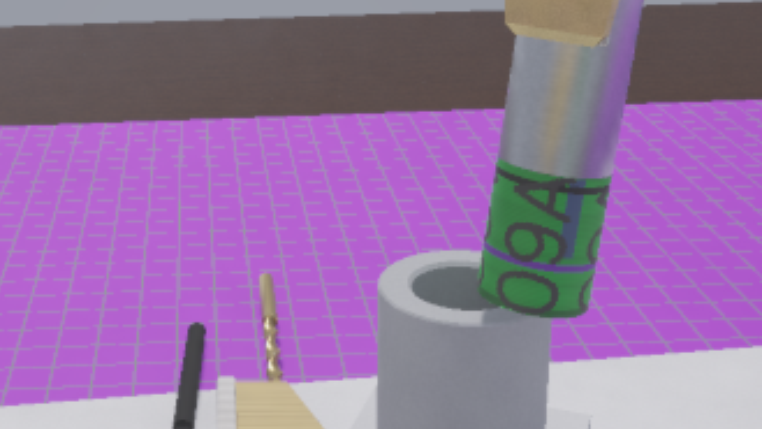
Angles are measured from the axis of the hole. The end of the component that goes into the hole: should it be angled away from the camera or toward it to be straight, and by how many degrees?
Away from the camera, 7°
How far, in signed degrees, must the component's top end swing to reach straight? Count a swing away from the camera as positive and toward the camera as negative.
-7°
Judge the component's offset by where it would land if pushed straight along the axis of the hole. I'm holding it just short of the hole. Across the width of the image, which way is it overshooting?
To the right.
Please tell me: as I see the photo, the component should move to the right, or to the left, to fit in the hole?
To the left
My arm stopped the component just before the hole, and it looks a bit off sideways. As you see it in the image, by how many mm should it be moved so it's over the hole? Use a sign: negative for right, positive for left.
+11.3 mm
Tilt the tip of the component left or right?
Right
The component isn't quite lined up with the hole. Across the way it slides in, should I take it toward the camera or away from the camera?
away
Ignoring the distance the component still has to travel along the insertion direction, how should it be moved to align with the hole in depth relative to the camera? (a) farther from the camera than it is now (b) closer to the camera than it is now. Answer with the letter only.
a
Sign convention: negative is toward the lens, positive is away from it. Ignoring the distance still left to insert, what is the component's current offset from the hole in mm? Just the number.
-11.0
